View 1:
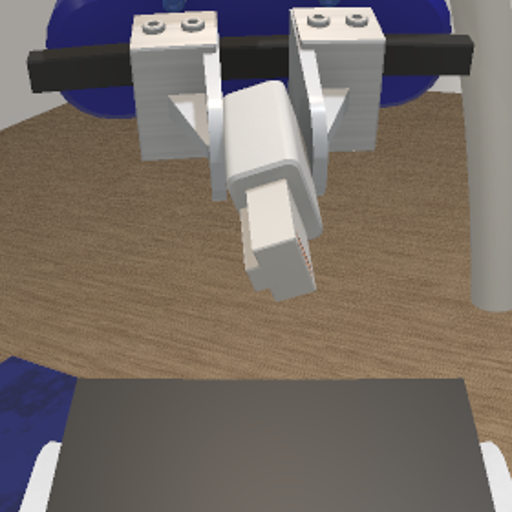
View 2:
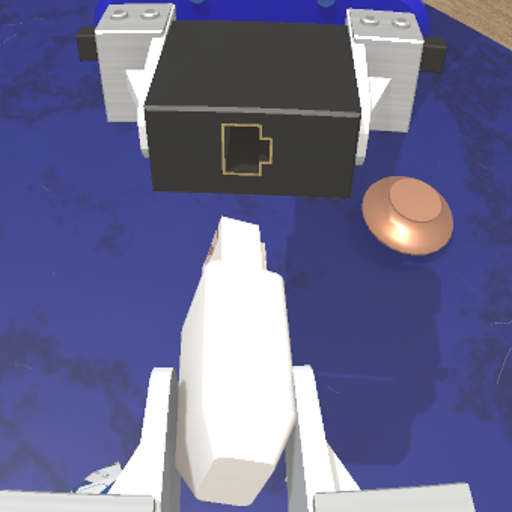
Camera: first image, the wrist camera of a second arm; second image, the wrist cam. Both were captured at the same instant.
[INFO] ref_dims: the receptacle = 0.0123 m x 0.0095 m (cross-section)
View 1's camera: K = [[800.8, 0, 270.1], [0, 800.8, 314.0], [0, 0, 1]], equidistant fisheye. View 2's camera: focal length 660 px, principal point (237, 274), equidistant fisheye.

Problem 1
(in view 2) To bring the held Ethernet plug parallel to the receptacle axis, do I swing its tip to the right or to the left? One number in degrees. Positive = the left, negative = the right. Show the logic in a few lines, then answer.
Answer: Tip at (230, 246)
30 mm back along its center line: (232, 378)
If it were straight, that would be at (215, 392)
The difference has a component of 15.3 px to the right
At about 7.03 px/mm, that's 15.3 / 7.03 = 2.2 mm
Its back end leans asin(2.2 / 30) = 4° that way, so its tip points to the left
Answer: -4
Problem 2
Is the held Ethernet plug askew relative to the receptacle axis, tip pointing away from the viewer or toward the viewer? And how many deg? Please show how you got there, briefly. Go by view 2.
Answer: Tip at (230, 246)
30 mm back along its center line: (232, 378)
If it were straight, that would be at (215, 392)
The difference has a component of 13.8 px toward the viewer
At about 3.8 px/mm, that's 13.8 / 3.8 = 3.6 mm
Its back end leans asin(3.6 / 30) = 7° that way, so its tip points away from the viewer
Answer: Away, 7°
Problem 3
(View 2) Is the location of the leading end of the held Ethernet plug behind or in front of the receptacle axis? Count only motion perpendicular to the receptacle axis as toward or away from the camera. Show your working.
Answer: View 2: tip at (230, 246), receptacle at (241, 150)
View 1: tip at (285, 272), receptacle at (287, 435)
Let g be the gap along the axis, d the offset away from view 2's camera, and s the offset to the right in view 2
s ≈ -0.4 mm
In view 2 it looks 16.7 mm out along the axis: 0.6 g + 0.8 d = 16.7
In view 1 it looks 24.3 mm out along the axis: 0.74 g - 0.67 d - 0.04 s = 24.3
Solving: g = 30.8 mm, d = -2.2 mm
Answer: In front
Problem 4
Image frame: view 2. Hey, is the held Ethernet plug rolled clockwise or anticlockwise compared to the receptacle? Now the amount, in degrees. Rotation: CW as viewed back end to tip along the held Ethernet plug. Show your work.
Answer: Across its tip, its midline runs from (205, 240) to (254, 251)
Matched to the receptacle, that would run from (204, 246) to (255, 245)
So it's rolled about 18° clockwise
Answer: Clockwise, 18°
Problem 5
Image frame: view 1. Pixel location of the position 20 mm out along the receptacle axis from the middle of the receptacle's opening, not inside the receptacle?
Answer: (284, 329)
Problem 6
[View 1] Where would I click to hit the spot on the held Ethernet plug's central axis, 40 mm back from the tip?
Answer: (264, 127)
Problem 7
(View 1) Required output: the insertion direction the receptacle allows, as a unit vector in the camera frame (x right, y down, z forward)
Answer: [0.00, 0.63, -0.77]
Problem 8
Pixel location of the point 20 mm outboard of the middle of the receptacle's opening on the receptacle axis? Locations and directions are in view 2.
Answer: (235, 213)
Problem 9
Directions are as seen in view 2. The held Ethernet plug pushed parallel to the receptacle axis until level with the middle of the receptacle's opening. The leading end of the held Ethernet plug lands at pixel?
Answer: (240, 142)
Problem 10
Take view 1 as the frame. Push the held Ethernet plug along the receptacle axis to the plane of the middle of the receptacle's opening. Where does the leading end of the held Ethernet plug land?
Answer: (288, 423)
